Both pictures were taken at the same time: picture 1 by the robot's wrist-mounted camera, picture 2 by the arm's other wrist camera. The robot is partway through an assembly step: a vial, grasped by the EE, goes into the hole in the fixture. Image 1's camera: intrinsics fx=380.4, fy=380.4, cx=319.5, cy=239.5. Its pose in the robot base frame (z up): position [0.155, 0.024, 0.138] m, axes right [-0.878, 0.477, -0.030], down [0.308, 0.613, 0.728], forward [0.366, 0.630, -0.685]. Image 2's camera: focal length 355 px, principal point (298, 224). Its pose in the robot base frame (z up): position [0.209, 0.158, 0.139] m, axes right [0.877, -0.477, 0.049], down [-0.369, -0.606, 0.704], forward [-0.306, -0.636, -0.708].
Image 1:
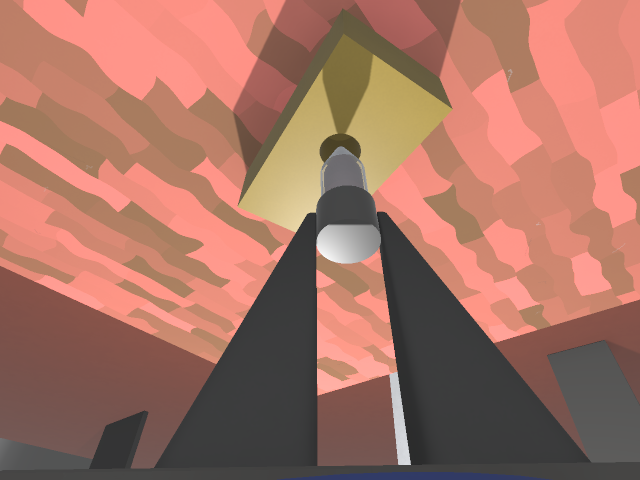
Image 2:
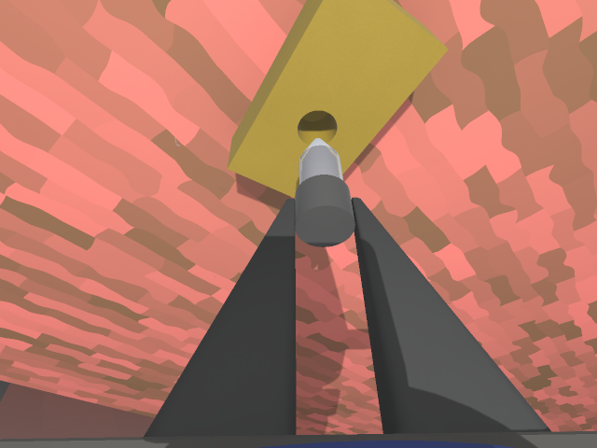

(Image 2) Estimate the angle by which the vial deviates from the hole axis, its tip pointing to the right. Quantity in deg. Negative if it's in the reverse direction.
2
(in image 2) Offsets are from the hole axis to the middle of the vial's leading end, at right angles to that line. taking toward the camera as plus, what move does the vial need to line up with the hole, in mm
+3.0 mm
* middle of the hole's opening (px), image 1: (340, 151)
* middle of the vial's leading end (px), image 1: (340, 151)
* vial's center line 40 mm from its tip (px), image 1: (347, 234)
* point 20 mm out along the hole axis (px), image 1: (340, 187)
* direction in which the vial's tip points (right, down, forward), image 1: [-0.01, -0.72, 0.70]
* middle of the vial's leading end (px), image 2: (317, 142)
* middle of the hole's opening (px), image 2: (317, 129)
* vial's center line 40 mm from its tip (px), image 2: (324, 219)
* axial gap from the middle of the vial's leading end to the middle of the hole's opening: 4.0 mm
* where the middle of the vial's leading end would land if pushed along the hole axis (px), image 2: (316, 136)
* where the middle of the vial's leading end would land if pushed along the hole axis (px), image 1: (340, 144)
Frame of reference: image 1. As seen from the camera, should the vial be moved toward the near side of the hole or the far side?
far
